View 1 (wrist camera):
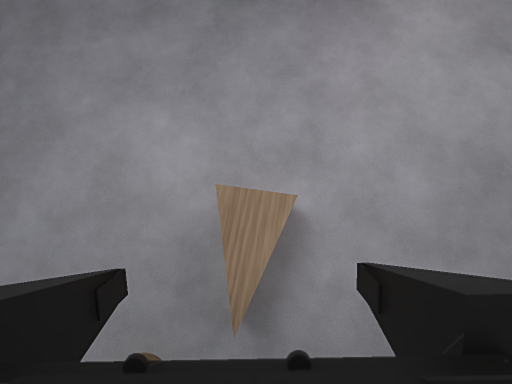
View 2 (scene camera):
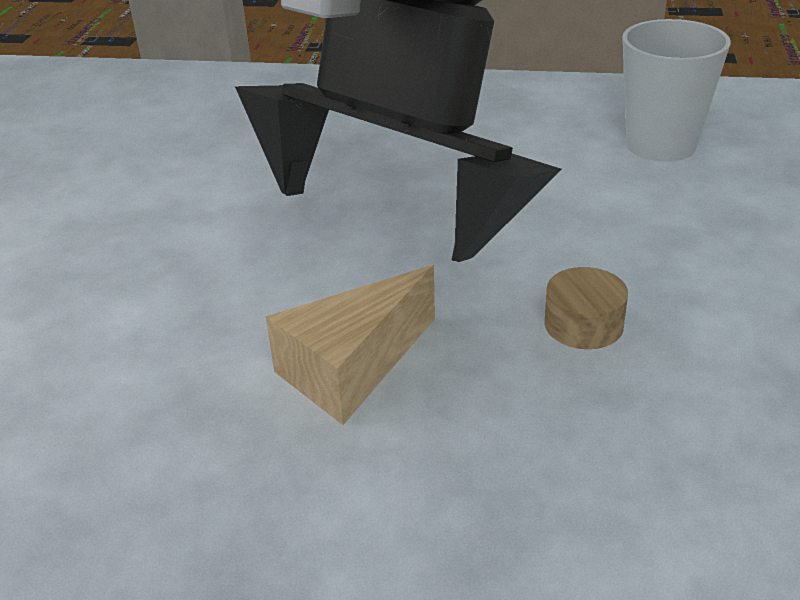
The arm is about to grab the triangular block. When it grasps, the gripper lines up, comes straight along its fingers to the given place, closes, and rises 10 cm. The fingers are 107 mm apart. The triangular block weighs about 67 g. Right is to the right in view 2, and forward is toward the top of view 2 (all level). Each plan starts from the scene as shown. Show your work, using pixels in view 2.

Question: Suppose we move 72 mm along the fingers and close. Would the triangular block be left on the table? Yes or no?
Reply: Open fingertips: [278, 316] and [431, 389]
Their height above the table: 16 mm
Way in: clear.
The fingers overlap it by 27 mm from their tips.
Width at the pads: 44 mm
Once gripped, the pads press on it about 15° from head-on.
Weight: about 67 g
Center of mass: [350, 342]
The pads can hold that.
Answer: No

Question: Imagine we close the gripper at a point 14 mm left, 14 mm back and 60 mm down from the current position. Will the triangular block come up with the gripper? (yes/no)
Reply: Open fingertips: [280, 300] and [432, 372]
Their height above the table: 23 mm
Way in: clear.
The fingers overlap it by 19 mm from their tips.
Width at the pads: 41 mm
Once gripped, the pads press on it about 15° from head-on.
Weight: about 67 g
Center of mass: [350, 342]
The pads can hold that.
Answer: yes

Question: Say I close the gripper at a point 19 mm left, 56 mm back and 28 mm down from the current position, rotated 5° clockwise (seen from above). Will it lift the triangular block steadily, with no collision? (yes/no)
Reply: Open fingertips: [262, 294] and [416, 385]
Their height above the table: 56 mm
Way in: clear.
Between the pads: nothing. They close 16 mm short of it.
Answer: no

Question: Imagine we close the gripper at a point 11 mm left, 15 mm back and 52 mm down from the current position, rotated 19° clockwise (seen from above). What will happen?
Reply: Open fingertips: [307, 277] and [413, 377]
Their height above the table: 31 mm
Way in: clear.
The fingers overlap it by 11 mm from their tips.
Width at the pads: 40 mm
Once gripped, the pads press on it about 15° from head-on.
Weight: about 67 g
Center of mass: [350, 342]
The pads can hold that.
Answer: It's held firmly, and lifts cleanly.

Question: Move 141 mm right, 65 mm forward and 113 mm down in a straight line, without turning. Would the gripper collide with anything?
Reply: Path of the gripper's tip: [372, 225] to [606, 313]
Height above the table: 84 mm to -30 mm
After 97 mm, a finger hits the cylinder at [592, 304].
Answer: Yes
